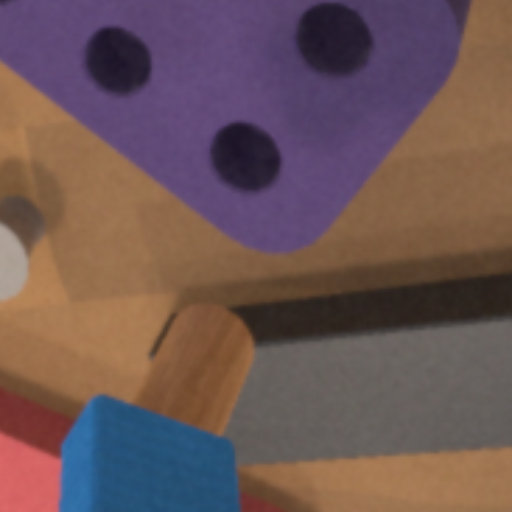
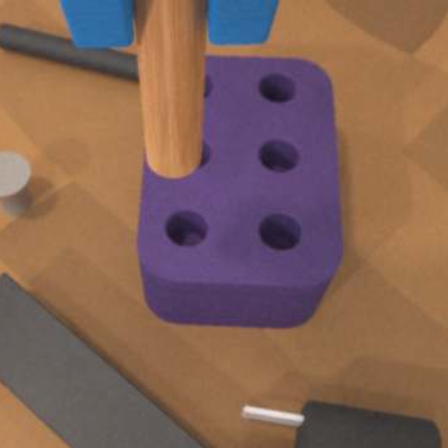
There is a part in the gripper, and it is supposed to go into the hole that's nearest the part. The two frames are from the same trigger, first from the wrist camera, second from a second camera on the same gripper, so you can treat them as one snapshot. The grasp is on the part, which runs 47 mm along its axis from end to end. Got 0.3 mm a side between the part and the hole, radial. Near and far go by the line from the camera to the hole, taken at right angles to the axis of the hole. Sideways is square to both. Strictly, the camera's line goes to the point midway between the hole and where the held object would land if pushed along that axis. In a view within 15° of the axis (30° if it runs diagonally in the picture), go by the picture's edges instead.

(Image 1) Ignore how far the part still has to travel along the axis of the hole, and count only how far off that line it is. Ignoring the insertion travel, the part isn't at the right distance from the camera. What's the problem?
It's too far from the camera.

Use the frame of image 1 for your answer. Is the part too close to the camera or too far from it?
Too far

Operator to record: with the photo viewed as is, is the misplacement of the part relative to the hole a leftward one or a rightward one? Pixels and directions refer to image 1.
Rightward

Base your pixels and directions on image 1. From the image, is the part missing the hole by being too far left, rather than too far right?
No
